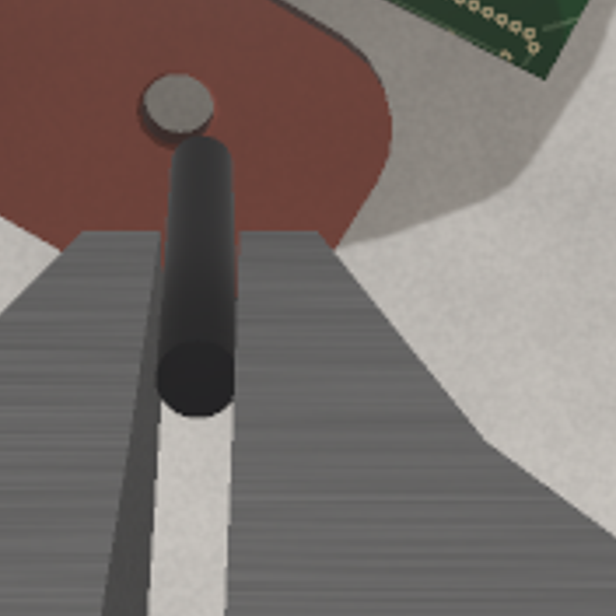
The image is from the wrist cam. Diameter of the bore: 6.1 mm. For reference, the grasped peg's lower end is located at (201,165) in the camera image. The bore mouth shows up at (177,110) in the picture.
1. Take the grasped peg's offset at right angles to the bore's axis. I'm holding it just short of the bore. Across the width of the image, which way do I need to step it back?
To the left.
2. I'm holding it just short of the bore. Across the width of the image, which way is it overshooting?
To the right.
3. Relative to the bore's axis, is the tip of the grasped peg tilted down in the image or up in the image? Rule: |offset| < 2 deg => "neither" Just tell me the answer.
up
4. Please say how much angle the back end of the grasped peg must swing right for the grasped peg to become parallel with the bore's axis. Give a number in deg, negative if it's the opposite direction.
-1
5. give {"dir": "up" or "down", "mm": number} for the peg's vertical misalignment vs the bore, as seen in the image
{"dir": "down", "mm": 2.1}
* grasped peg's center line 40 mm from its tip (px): (197,375)
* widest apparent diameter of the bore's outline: 72 px
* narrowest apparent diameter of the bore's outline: 70 px
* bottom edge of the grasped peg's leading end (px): (201,194)
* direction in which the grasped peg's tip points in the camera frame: [-0.03, -0.22, 0.97]
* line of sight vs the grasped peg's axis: 18 deg
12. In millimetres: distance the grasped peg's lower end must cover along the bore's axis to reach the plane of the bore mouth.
Unclear when looking along the axis: probably 0 to 15 mm. A look from the side would settle it.
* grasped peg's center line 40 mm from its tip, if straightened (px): (180,331)
